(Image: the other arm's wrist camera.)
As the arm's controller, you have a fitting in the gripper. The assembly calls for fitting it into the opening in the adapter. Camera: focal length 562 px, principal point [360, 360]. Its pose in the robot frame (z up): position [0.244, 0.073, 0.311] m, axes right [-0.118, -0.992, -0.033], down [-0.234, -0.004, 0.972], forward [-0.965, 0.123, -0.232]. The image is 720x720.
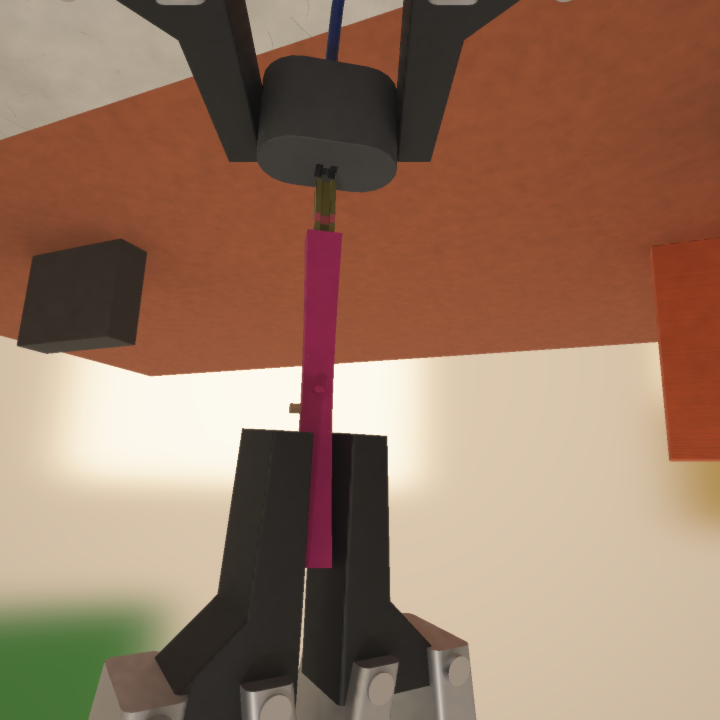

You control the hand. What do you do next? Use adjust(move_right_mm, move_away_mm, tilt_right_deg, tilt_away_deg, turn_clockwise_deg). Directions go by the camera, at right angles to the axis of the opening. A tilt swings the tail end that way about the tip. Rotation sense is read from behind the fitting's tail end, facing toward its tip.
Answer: adjust(0.0, -0.1, 0, 0, 0)
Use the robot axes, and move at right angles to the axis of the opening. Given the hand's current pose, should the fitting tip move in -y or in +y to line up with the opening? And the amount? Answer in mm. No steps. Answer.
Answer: 0.0 mm
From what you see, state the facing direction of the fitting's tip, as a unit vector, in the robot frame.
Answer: [-0.04, 0.02, -1.00]
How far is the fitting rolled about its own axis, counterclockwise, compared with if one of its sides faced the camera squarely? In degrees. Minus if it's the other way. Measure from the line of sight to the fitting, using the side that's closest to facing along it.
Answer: -7
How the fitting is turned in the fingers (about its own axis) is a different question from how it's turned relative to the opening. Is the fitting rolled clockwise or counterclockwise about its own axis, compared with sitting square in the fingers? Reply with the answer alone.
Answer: Counterclockwise
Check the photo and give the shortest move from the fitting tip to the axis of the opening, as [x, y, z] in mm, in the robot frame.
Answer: [0.1, 0.0, 0.0]
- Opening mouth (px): [325, 171]
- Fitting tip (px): [325, 184]
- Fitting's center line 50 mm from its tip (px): [314, 451]
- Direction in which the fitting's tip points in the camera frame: [0.02, -0.96, 0.27]
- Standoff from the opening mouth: 2.6 mm
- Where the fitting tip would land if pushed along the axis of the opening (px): [326, 172]
